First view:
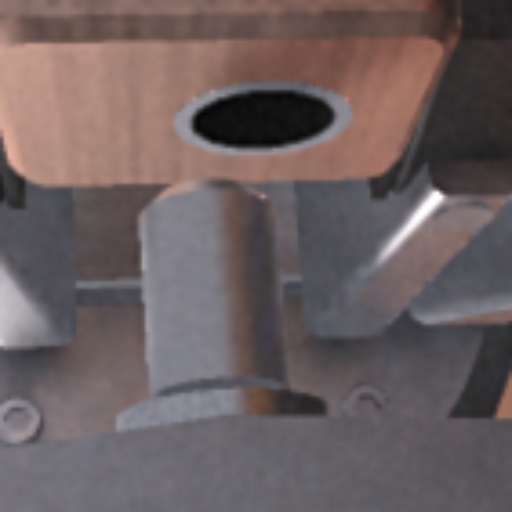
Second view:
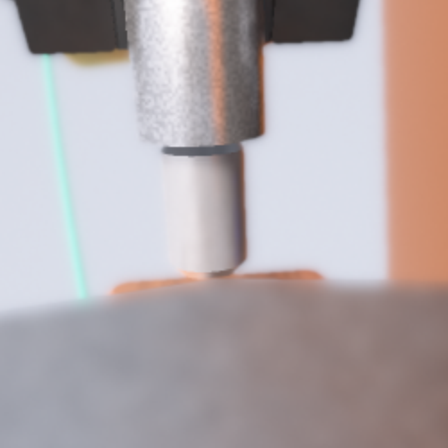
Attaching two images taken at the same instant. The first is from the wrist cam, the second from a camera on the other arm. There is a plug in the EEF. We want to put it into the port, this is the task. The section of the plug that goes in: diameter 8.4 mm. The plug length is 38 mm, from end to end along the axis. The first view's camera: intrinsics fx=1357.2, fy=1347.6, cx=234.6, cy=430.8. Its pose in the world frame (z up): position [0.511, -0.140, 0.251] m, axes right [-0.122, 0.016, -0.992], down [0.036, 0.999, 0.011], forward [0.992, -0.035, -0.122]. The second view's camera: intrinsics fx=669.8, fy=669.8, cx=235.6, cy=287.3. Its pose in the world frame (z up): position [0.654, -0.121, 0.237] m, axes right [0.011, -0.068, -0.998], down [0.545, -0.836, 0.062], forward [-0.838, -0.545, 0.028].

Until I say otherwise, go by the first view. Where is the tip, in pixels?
(206, 197)

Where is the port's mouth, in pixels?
(262, 120)

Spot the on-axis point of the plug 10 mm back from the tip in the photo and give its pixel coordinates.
(217, 352)

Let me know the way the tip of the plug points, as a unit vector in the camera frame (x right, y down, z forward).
[-0.07, -0.97, 0.23]

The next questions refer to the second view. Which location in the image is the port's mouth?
(247, 311)

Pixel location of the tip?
(209, 269)

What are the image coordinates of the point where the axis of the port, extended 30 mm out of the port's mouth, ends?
(231, 13)

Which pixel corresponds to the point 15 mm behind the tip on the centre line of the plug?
(201, 124)

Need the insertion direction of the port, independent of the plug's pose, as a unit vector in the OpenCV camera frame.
[0.05, 0.91, 0.41]

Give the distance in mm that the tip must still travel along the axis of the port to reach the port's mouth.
5.1 mm

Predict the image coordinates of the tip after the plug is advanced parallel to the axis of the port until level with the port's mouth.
(212, 312)

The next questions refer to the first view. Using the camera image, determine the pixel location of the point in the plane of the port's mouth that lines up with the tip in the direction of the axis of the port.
(202, 120)

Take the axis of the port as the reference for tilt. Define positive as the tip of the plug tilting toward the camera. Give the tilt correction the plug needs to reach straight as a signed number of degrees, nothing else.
2

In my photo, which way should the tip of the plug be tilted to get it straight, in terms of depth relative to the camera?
Toward the camera

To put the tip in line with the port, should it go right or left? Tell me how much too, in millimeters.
3.7 mm right

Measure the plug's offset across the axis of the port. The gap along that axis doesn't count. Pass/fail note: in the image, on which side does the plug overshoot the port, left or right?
Left

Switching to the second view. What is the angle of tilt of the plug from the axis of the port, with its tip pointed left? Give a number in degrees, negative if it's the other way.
1
